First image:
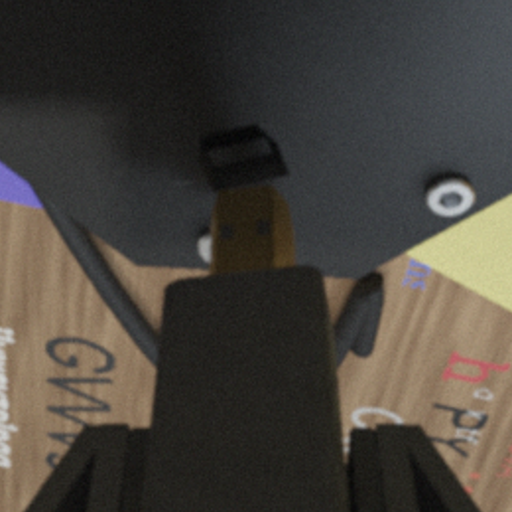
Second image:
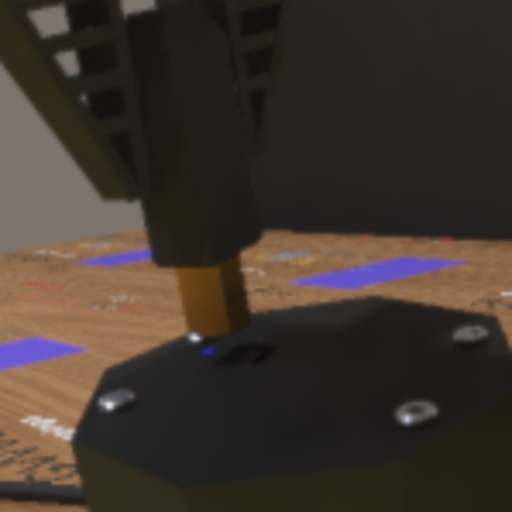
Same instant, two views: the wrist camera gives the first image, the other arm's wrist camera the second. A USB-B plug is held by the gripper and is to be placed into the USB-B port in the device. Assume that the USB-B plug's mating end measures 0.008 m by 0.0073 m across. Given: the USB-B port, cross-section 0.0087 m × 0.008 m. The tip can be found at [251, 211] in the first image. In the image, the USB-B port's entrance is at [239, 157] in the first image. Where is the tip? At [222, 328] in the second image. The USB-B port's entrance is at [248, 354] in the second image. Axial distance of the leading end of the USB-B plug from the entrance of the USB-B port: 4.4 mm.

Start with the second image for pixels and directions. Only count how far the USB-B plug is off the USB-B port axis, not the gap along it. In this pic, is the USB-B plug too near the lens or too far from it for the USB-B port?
Too far

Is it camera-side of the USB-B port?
No.

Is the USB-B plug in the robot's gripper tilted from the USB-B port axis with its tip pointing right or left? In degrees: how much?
0°

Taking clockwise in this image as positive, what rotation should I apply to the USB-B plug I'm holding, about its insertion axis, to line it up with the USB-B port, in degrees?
-8°

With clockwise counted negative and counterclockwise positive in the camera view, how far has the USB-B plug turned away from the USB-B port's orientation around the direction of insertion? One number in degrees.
-8°
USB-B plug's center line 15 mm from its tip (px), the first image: [250, 339]
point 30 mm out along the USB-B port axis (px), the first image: [235, 432]
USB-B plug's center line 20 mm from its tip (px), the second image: [199, 202]
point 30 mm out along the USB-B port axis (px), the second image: [213, 164]
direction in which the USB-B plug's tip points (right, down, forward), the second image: [0.19, 0.94, 0.29]
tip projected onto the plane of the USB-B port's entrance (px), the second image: [227, 354]
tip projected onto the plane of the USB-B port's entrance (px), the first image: [251, 180]

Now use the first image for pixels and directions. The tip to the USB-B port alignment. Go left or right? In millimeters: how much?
1 mm left

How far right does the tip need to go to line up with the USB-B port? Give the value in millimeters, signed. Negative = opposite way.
-1
